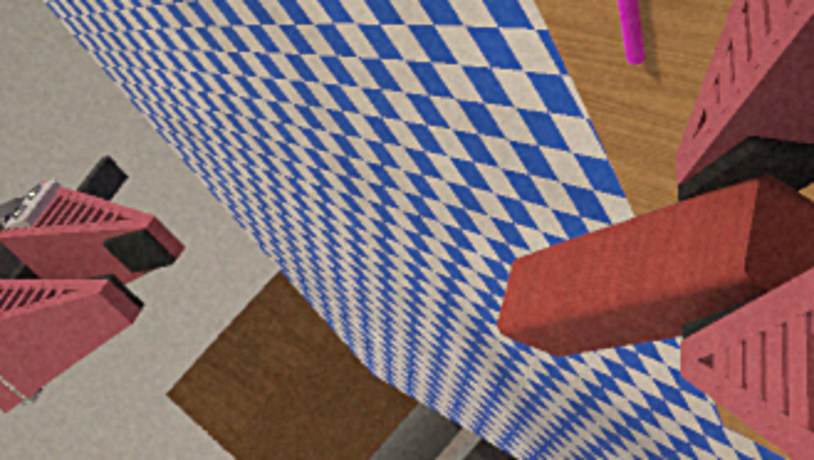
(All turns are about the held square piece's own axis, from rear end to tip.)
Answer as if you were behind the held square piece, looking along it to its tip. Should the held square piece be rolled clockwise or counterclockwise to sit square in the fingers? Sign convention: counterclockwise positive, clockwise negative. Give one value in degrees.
16

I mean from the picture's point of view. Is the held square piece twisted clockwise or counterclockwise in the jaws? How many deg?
Clockwise, 16°

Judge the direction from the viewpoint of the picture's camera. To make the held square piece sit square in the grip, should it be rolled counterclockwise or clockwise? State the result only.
Counterclockwise

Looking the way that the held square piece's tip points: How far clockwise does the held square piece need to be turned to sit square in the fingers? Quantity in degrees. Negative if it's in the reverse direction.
-16
